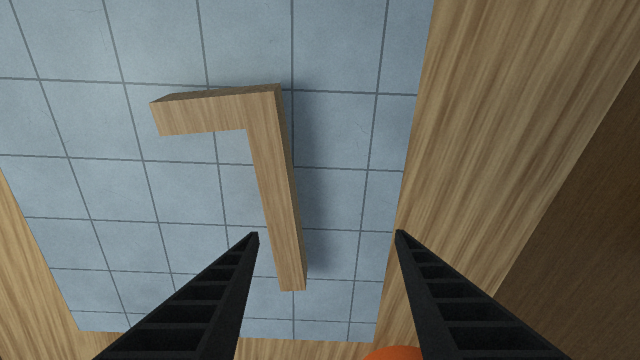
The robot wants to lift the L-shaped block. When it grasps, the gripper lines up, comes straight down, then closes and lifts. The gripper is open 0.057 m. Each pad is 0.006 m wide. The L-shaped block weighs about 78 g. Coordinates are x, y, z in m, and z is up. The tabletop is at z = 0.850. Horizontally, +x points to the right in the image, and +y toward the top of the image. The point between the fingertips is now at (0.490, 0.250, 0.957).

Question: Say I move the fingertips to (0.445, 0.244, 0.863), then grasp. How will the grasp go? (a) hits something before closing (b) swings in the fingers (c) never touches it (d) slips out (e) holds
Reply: e

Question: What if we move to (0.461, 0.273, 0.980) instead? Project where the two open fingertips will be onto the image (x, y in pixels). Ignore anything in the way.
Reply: (147, 224) and (325, 221)

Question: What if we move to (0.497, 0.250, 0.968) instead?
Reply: (269, 255) and (417, 253)

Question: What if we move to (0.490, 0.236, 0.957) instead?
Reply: (261, 263) and (391, 261)

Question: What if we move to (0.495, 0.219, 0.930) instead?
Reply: (282, 251) and (387, 250)

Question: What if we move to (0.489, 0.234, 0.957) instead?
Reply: (259, 266) and (387, 265)

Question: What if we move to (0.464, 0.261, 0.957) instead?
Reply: (191, 215) and (331, 212)

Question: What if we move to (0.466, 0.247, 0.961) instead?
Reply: (200, 248) and (336, 246)
